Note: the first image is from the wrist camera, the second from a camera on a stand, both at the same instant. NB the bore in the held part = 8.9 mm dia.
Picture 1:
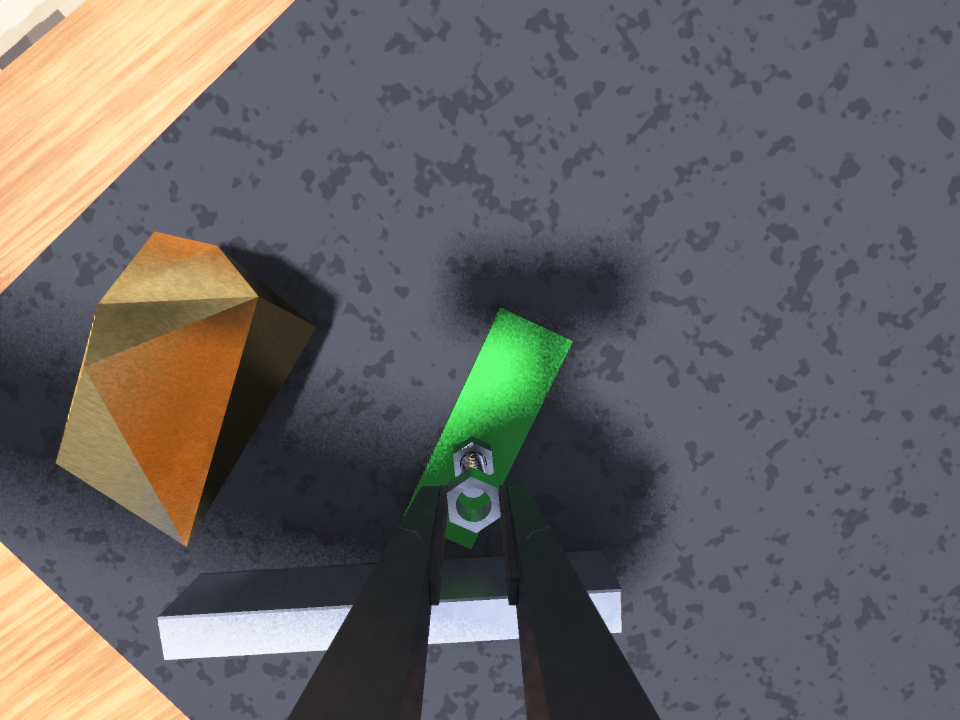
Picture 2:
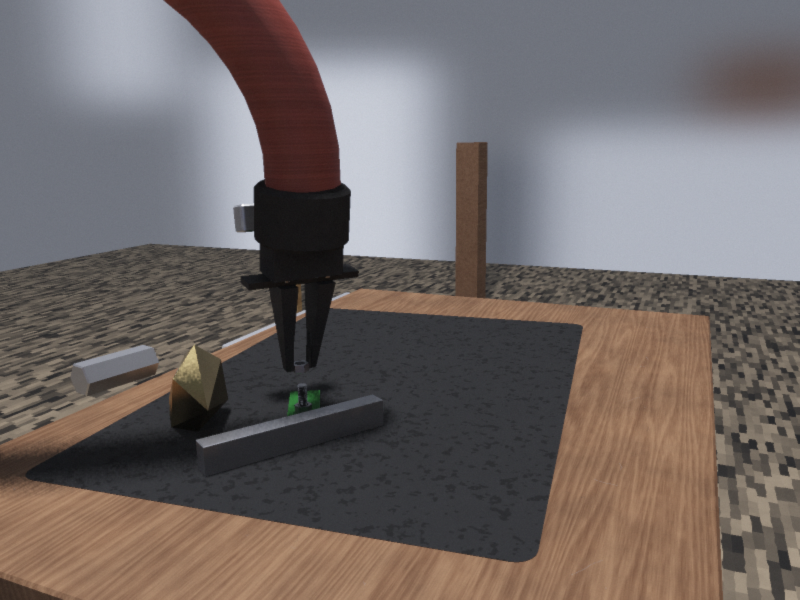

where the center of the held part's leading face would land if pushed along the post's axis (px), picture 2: (300, 383)
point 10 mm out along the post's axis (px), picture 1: (473, 501)
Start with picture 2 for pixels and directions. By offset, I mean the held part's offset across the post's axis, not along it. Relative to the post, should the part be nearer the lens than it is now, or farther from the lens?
Nearer
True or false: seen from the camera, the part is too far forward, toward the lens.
False
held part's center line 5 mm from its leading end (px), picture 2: (299, 365)
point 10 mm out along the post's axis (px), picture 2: (301, 373)
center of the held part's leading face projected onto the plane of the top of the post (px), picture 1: (473, 476)
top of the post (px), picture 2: (302, 384)
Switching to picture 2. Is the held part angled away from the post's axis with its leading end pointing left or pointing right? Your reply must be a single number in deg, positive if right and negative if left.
0
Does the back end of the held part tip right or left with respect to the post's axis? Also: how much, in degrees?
0 degrees
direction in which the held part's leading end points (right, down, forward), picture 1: [0.00, -0.12, 0.99]
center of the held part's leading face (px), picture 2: (300, 370)
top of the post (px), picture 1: (473, 485)
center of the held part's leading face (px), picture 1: (473, 493)
